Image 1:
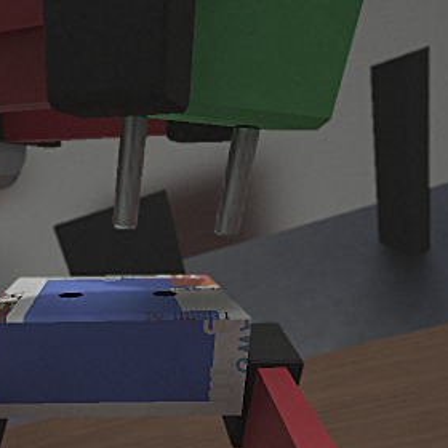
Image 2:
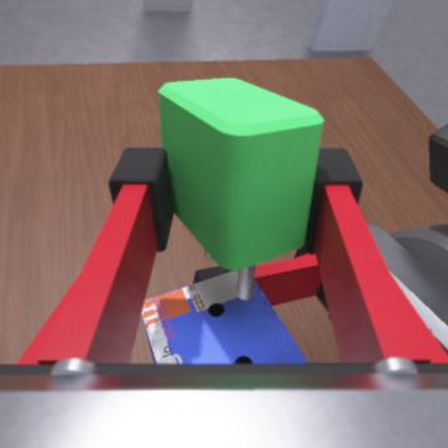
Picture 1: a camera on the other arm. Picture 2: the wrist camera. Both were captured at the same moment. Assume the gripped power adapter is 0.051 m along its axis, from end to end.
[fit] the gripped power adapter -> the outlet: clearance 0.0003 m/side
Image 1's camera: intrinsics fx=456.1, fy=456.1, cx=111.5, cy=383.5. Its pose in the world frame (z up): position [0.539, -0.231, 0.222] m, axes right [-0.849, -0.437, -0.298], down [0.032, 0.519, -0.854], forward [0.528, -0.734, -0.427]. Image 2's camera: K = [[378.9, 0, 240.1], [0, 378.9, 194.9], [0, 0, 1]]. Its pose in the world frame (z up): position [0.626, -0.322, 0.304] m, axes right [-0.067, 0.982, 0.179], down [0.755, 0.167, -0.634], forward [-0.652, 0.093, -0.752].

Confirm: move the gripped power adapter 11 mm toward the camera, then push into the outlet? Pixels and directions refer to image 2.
Not yet. Tilt the gripped power adapter's tail end 7° toward the camera, pivoting on its tip. Roll it 6° clockwise, as seen from its tail end. Then make that move, and slide it straight in.
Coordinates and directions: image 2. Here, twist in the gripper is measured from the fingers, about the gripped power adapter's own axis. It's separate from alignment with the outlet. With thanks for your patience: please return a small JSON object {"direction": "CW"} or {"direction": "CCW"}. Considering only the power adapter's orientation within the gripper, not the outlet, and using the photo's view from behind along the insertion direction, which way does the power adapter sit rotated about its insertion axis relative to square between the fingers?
{"direction": "CCW"}
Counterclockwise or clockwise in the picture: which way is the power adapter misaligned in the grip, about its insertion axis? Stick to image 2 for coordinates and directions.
counterclockwise
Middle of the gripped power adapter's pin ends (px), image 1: [175, 231]
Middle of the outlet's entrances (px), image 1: [117, 294]
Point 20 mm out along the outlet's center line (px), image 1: [116, 186]
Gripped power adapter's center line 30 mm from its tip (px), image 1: [206, 25]
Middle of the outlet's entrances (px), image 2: [229, 335]
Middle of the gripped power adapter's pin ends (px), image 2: [227, 274]
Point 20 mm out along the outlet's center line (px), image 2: [229, 288]
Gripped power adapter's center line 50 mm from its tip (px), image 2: [234, 101]
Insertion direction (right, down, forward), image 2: [-0.02, 0.81, 0.59]
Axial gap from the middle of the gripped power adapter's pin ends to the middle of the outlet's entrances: 12 mm
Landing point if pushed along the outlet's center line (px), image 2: [227, 302]
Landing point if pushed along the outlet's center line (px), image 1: [173, 298]
